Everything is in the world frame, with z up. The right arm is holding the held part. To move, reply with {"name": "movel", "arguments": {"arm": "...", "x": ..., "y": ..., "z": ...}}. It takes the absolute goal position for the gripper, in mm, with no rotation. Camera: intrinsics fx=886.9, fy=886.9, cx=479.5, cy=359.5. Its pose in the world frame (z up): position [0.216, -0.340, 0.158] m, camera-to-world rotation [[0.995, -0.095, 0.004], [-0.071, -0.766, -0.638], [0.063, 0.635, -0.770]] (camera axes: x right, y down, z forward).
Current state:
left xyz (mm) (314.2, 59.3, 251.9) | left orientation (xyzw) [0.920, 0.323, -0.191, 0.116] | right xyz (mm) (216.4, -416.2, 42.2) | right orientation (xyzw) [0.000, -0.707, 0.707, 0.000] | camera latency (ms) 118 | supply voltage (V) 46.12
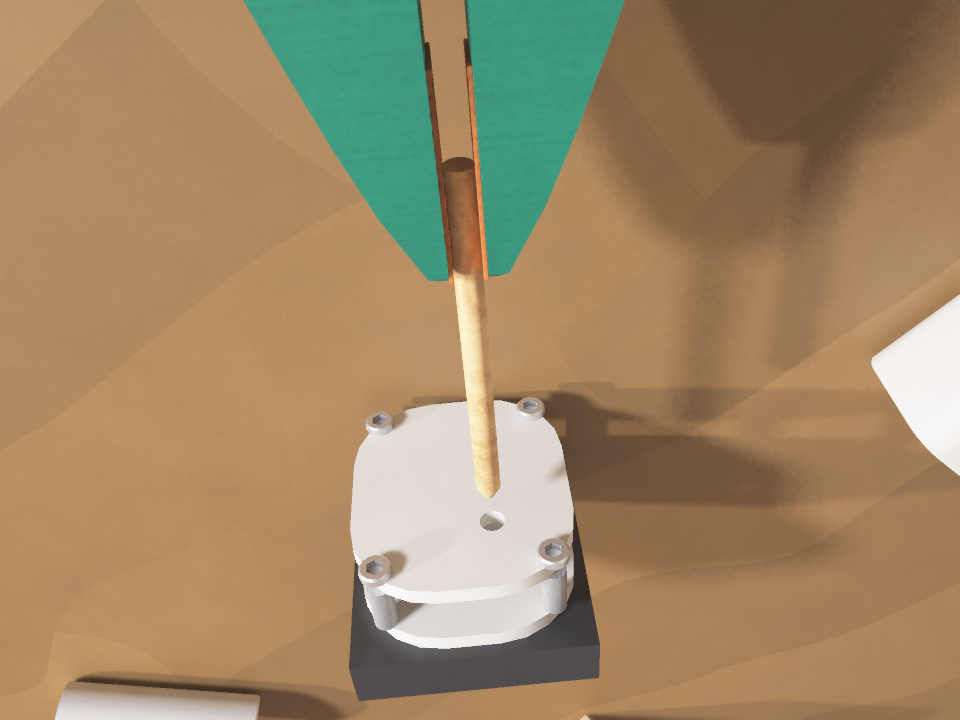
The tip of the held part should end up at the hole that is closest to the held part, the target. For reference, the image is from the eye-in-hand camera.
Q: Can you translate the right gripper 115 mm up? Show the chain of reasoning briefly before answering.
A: Now at (216.4, -416.2, 42.2)
Move by (0.0, 0.0, 115.0)
x: 216.4 + 0.0 = 216.4
y: -416.2 + 0.0 = -416.2
z: 42.2 + 115.0 = 157.2
Answer: {"name": "movel", "arguments": {"arm": "right", "x": 216.4, "y": -416.2, "z": 157.2}}

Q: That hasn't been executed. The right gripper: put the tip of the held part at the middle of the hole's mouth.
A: {"name": "movel", "arguments": {"arm": "right", "x": 216.5, "y": -424.0, "z": 42.2}}

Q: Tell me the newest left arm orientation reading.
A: [0.920, 0.323, -0.191, 0.116]
